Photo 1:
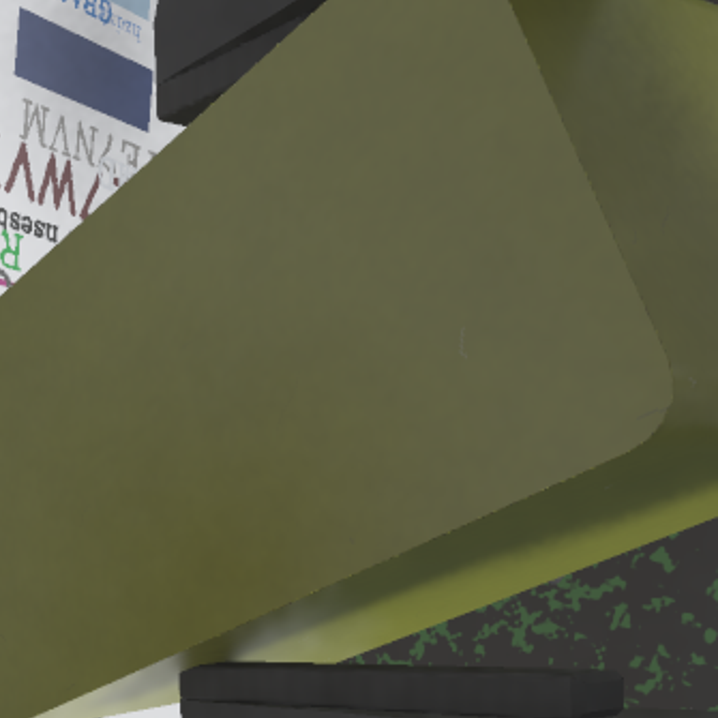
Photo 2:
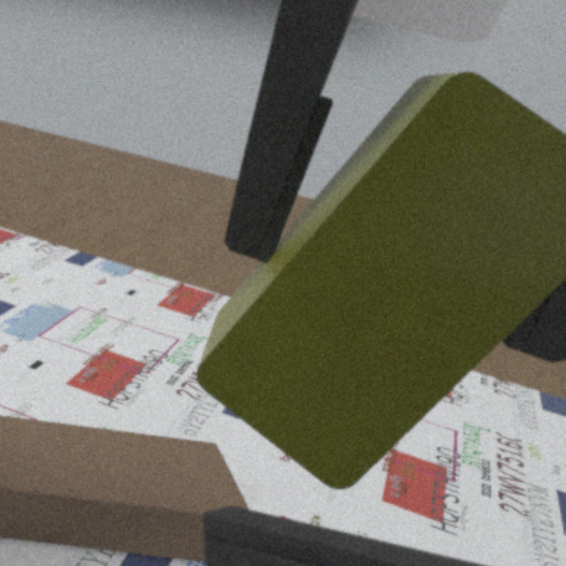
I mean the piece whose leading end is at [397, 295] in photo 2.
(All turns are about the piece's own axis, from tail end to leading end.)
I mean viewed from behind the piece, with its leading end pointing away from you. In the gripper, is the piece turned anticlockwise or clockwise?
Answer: Anticlockwise
